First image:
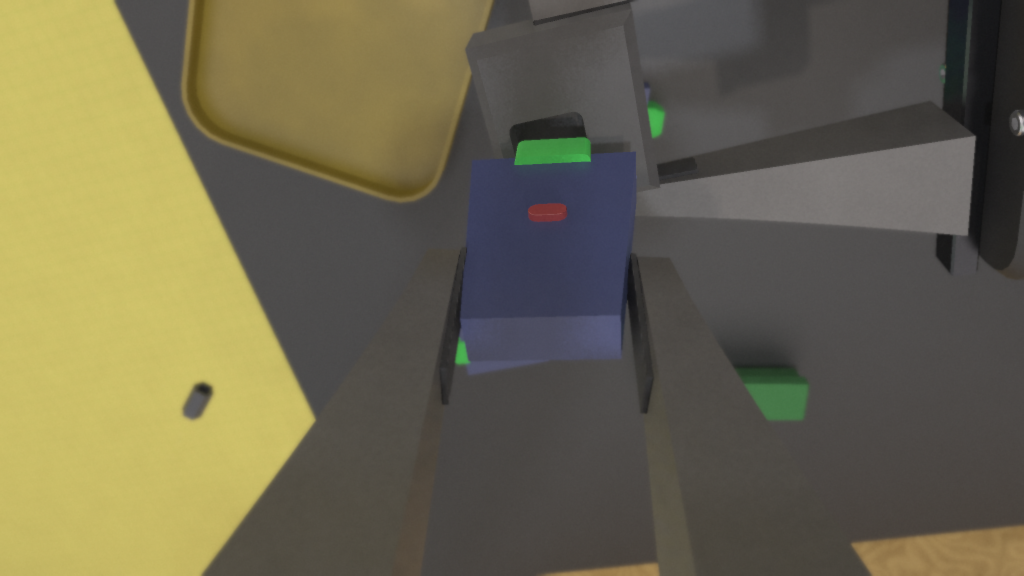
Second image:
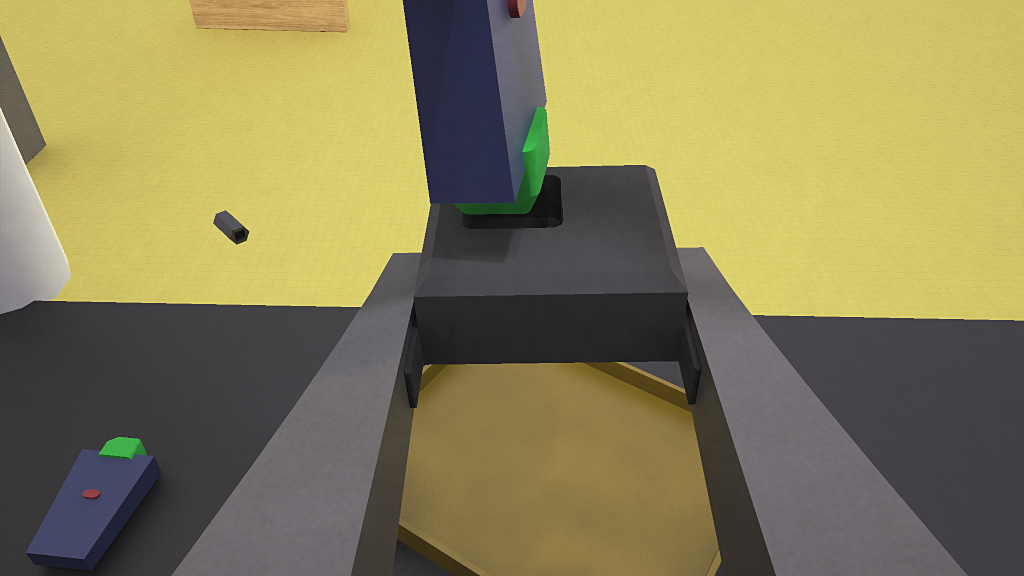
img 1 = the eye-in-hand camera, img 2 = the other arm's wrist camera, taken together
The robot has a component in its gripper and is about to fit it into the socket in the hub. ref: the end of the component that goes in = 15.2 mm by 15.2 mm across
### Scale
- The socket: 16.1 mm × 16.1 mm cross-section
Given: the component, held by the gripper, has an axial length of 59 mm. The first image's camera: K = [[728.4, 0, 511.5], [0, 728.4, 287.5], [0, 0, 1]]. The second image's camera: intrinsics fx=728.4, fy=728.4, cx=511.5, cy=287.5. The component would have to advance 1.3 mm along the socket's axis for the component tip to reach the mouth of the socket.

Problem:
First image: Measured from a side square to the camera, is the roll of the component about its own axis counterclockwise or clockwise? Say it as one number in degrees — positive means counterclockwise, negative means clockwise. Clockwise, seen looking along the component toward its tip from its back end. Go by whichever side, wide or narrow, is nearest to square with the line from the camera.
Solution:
8

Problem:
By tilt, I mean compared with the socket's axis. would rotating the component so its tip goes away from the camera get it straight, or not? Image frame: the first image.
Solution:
yes

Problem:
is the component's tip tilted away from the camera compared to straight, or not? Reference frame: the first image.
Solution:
no

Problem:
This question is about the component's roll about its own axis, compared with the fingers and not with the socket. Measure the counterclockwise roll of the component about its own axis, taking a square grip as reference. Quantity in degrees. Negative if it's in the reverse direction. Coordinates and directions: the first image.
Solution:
7

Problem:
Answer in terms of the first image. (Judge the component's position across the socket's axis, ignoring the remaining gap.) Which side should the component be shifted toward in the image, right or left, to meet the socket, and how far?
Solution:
Left, 1.2 mm

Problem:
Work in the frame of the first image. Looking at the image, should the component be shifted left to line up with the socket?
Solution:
Yes

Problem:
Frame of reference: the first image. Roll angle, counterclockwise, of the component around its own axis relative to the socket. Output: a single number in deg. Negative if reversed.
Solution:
-9

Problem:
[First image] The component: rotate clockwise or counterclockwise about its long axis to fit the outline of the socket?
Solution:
counterclockwise

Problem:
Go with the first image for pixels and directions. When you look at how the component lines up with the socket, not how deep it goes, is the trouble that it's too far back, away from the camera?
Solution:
Yes

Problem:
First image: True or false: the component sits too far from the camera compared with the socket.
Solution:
True

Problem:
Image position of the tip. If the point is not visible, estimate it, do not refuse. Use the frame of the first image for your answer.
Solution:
[556, 162]

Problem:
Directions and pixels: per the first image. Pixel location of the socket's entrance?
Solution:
[552, 153]

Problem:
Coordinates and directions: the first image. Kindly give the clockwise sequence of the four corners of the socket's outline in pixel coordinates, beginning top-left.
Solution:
[507, 126], [581, 110], [595, 179], [524, 193]

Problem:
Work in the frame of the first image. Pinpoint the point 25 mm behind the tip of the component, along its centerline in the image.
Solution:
[551, 223]

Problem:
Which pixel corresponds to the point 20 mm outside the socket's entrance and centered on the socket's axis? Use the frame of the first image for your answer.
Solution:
[548, 191]

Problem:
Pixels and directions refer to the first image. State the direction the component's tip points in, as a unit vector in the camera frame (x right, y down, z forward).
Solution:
[0.09, -0.60, 0.80]

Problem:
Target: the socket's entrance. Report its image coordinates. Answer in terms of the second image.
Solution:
[513, 200]

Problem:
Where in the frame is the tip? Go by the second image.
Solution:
[501, 196]

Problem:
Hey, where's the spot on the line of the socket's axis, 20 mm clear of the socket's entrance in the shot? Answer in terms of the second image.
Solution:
[508, 84]

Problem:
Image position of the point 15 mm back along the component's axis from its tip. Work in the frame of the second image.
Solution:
[489, 109]

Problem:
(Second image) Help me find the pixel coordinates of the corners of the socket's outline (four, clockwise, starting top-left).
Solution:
[467, 176], [560, 174], [564, 227], [460, 229]

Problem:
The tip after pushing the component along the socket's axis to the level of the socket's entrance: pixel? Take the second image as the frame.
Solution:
[501, 202]

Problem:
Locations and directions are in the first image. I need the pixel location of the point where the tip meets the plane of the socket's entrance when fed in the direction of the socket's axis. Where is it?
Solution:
[556, 160]

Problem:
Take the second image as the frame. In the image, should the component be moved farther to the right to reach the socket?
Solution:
Yes

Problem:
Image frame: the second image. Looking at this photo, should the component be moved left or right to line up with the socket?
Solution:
It should be moved right.
